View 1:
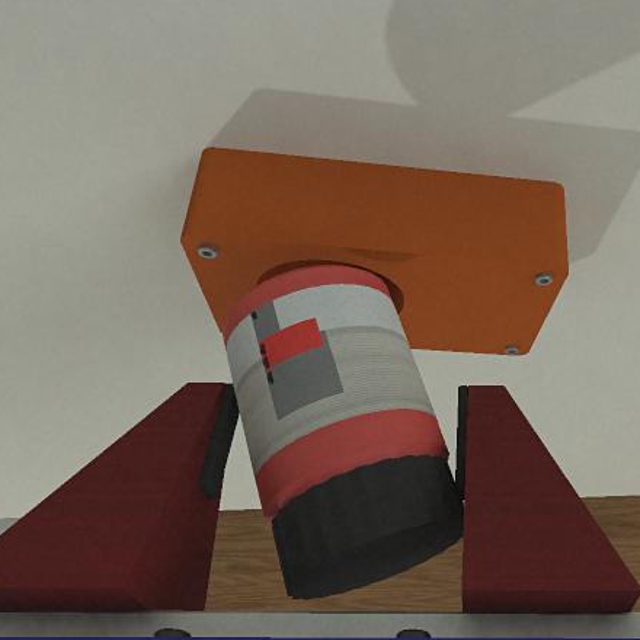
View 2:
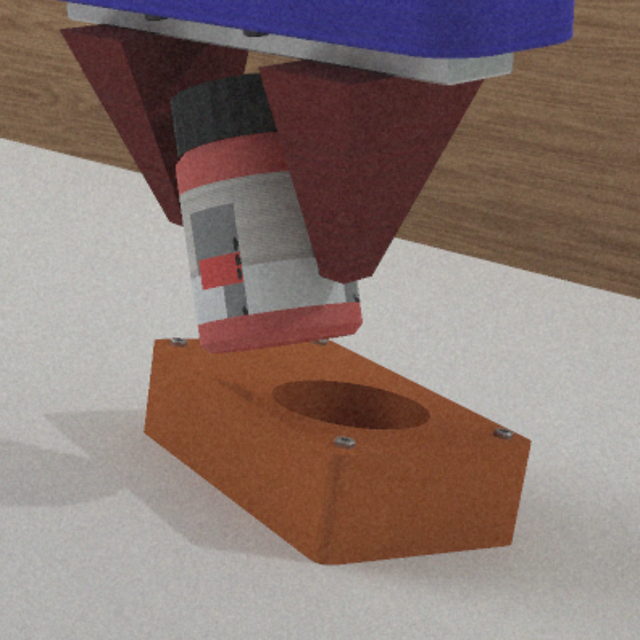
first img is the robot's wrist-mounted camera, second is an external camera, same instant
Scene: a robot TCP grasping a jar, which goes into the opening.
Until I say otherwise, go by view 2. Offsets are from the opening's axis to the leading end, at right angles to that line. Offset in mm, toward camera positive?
14.4 mm
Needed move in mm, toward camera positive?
-14.4 mm
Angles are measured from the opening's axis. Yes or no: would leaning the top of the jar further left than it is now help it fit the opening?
no
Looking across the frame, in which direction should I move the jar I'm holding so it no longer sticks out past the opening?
To the right.
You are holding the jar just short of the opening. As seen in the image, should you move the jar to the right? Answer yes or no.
Yes
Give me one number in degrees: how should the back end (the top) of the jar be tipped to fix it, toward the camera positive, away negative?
+15°
